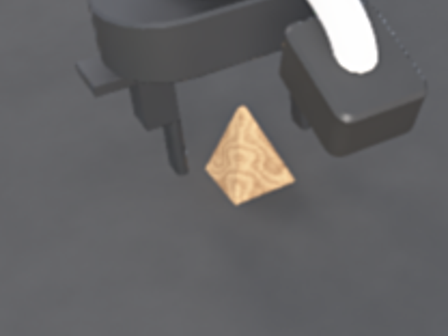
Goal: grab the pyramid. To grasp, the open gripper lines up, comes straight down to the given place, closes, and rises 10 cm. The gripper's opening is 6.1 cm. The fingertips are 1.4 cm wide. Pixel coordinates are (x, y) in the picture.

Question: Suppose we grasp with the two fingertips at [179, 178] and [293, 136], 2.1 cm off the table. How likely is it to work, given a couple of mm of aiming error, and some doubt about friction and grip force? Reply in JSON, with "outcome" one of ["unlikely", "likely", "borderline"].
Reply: {"outcome": "likely"}
